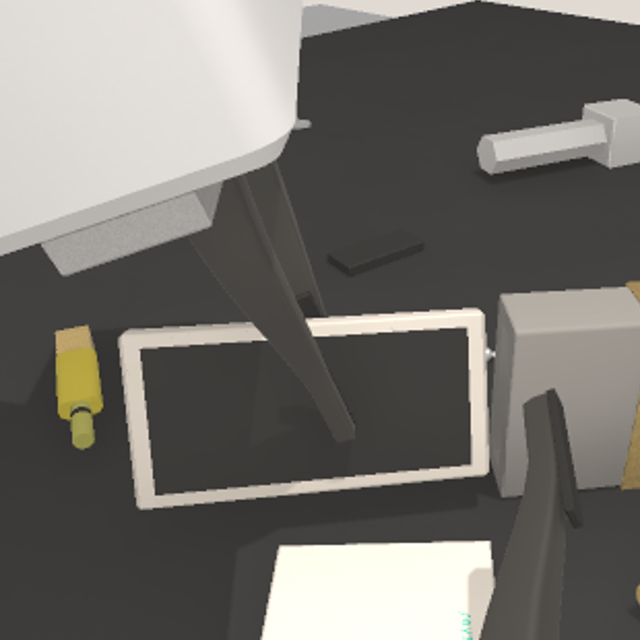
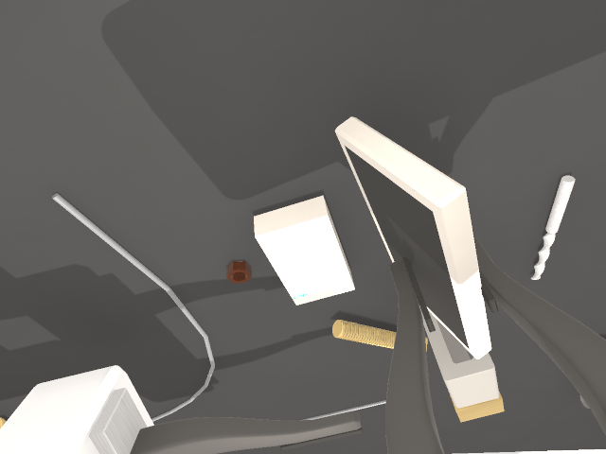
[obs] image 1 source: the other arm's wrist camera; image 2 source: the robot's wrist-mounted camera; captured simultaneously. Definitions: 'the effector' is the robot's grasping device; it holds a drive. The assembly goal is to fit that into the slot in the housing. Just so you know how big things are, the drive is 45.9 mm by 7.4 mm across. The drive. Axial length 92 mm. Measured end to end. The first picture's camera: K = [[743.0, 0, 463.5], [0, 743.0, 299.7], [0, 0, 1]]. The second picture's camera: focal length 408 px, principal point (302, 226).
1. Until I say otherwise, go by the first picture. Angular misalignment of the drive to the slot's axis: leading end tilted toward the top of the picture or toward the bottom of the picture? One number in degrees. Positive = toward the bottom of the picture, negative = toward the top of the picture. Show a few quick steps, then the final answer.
Leading end at (485, 391)
50 mm back along its center line: (299, 406)
If it were straight, that would be at (299, 406)
The difference has a component of 0.0 px toward the bottom of the picture
At about 3.82 px/mm, that's 0.0 / 3.82 = 0.0 mm
Its rear end leans asin(0.0 / 50) = 0° that way
Final answer: 0
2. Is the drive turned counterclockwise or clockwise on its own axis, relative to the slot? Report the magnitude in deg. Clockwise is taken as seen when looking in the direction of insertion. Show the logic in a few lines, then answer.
Across its leading end, its midline runs from (483, 313) to (487, 467)
Matched to the slot, that would run from (489, 325) to (481, 451)
So it's rolled about 22° counterclockwise
Final answer: 22° counterclockwise
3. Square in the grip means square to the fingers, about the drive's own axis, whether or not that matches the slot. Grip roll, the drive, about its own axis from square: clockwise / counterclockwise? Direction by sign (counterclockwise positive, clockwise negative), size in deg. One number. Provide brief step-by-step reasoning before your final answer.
Across its leading end, its midline runs from (483, 313) to (487, 467)
Square in the fingers, that would run from (489, 325) to (481, 451)
So it's rolled about 22° counterclockwise
Final answer: 22
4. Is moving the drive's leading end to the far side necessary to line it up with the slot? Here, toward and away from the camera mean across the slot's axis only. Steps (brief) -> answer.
The first picture: leading end at (485, 391), slot at (500, 399)
The second picture: leading end at (442, 313), slot at (442, 309)
Let g be the gap along the axis, d the offset away from the first picture's camera, and s the offset downward in the first picture
s ≈ -2.5 mm
In the first picture it looks 3.9 mm out along the axis: 0.98 g + 0.2 d = 3.9
In the second picture it looks -0.5 mm across the axis (right is positive): 0.73 d - 0.68 s = -0.5
Solving: g = 4.6 mm, d = -3.0 mm
Final answer: yes
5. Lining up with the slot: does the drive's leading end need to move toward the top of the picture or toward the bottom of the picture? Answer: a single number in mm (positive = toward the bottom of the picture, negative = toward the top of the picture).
2.5
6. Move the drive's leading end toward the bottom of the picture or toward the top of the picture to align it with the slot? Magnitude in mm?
2.5 mm down
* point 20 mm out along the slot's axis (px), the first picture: (429, 405)
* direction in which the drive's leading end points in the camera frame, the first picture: [0.98, -0.06, 0.16]
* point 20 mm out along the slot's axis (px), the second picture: (435, 287)
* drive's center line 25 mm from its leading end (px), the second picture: (432, 283)
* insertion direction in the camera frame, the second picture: [0.39, 0.59, 0.70]
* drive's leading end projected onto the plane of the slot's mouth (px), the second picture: (444, 318)
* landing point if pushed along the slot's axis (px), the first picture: (501, 390)
